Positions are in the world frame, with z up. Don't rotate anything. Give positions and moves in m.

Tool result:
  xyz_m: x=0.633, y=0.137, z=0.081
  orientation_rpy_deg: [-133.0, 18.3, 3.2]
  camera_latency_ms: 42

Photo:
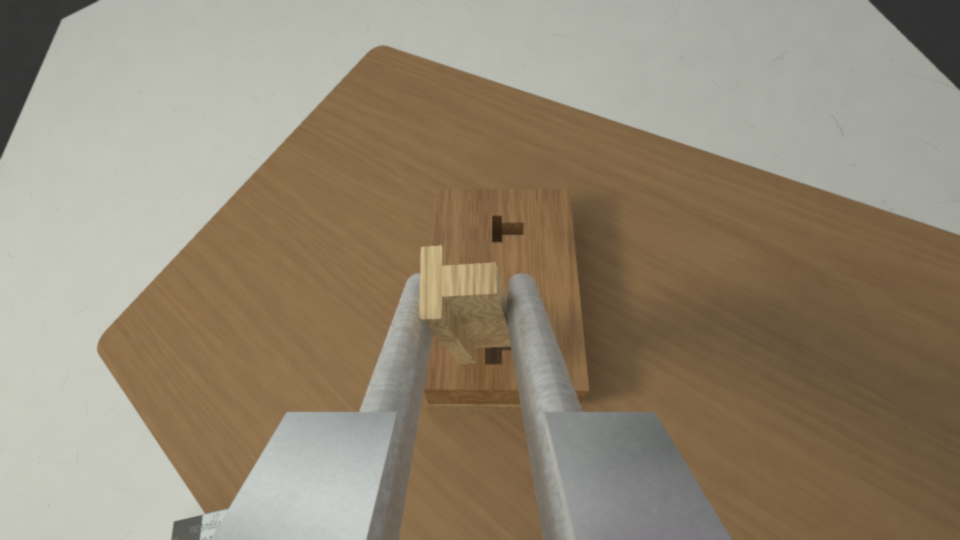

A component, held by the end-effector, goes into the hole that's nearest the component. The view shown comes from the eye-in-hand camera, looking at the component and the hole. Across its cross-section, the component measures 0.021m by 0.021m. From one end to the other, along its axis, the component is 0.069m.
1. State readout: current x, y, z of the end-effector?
x=0.633, y=0.137, z=0.081
